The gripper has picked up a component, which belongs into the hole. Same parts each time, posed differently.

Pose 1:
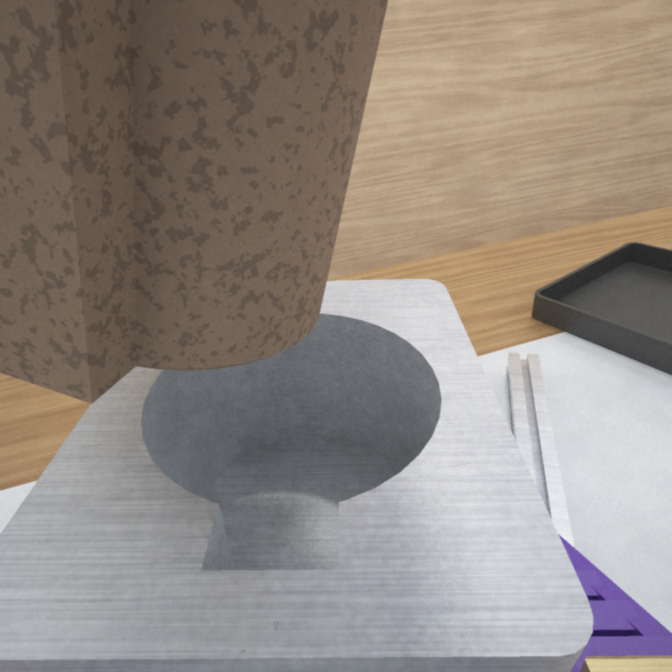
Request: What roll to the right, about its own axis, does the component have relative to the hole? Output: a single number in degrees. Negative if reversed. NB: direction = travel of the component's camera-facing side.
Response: -13

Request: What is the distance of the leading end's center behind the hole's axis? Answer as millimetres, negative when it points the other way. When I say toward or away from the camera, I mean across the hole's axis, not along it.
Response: 10

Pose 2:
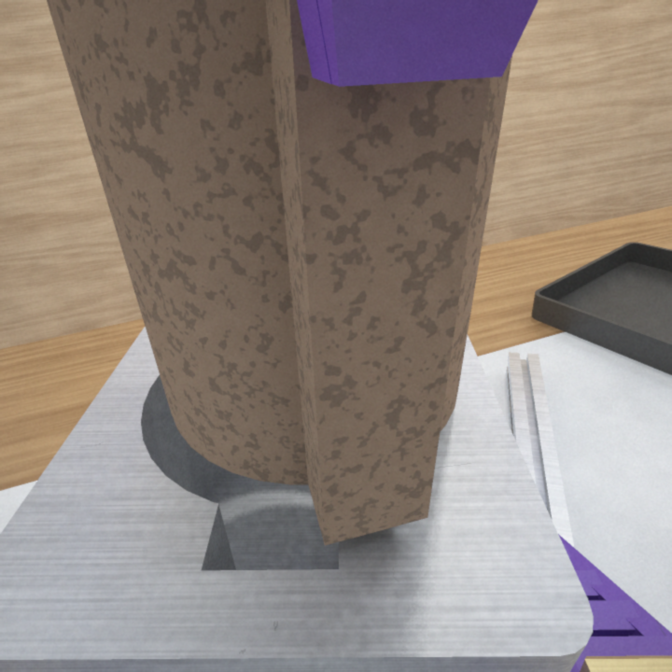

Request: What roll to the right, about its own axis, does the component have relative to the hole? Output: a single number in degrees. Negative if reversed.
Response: 16

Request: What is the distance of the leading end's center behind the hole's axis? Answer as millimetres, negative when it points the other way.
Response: -1

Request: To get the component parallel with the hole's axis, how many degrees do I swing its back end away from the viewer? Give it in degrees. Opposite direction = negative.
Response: 0

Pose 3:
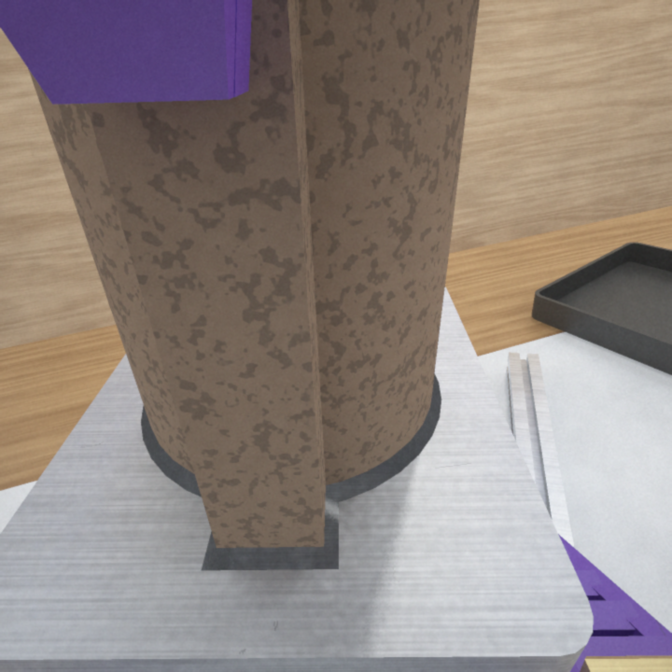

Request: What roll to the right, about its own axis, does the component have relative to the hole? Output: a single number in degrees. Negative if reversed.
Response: 0

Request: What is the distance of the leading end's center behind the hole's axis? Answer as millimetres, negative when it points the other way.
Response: 0

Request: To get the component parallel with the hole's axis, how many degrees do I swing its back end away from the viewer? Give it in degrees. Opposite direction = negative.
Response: 0

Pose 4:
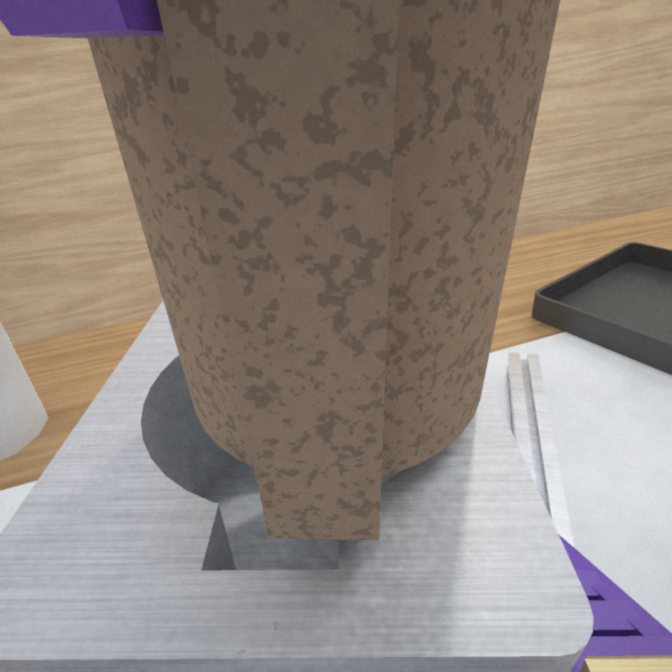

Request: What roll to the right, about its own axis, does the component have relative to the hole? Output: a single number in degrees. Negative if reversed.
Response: -3

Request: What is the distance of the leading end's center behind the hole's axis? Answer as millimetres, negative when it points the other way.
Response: -1

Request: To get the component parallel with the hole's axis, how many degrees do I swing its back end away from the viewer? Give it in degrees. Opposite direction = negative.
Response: 1

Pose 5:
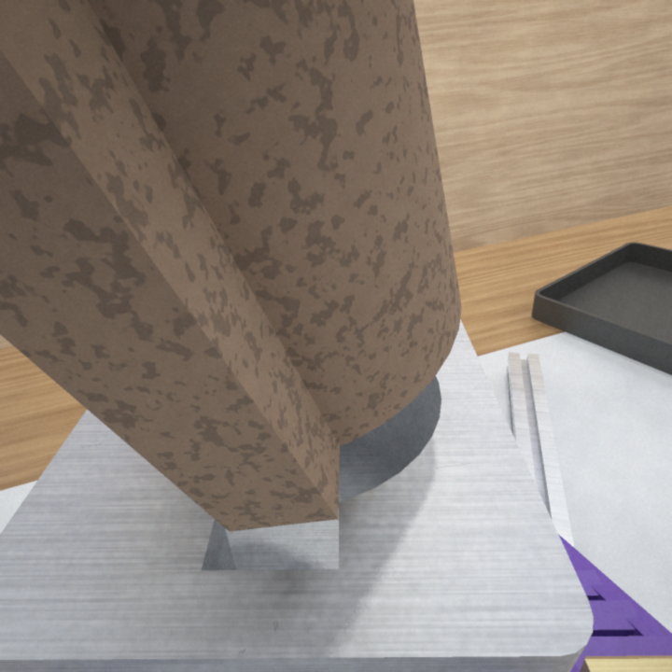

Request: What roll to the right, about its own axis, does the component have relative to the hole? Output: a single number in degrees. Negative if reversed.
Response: -3

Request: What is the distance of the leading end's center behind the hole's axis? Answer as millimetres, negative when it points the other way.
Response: -2

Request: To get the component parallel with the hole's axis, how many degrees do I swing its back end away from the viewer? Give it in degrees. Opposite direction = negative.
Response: 9

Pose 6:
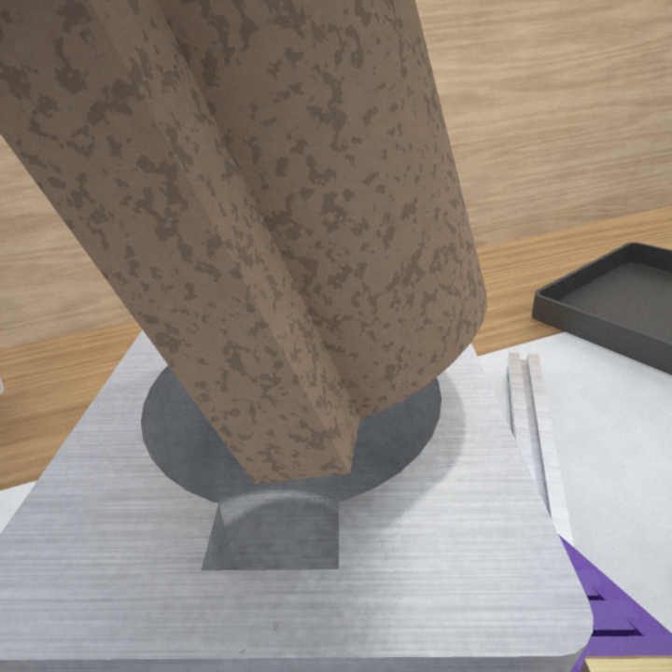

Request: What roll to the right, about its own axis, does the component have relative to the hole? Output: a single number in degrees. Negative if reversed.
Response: -10

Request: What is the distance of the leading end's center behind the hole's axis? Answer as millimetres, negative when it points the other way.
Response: 2

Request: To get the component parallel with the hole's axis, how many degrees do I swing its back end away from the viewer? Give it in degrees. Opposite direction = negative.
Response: -3

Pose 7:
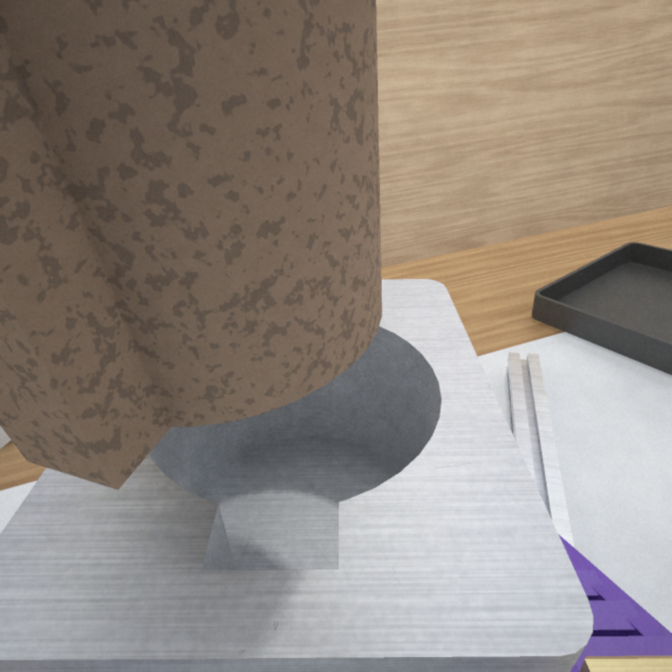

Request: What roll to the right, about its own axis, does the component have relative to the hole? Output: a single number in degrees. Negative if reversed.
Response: -20

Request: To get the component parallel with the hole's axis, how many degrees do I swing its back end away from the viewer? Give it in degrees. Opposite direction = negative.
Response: 2

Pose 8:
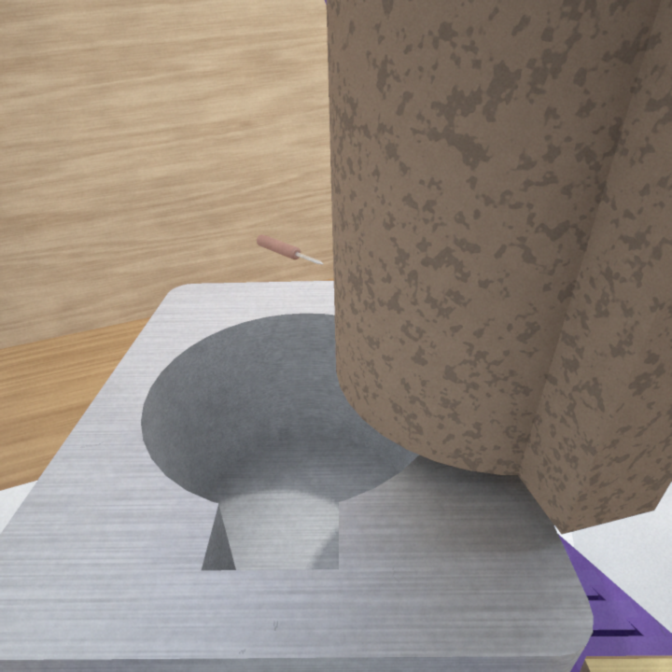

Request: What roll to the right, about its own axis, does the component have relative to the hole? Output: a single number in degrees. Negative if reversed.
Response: 14

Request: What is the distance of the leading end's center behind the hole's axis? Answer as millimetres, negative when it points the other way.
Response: 3

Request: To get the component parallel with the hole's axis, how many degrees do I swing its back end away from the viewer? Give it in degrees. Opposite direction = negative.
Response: 0
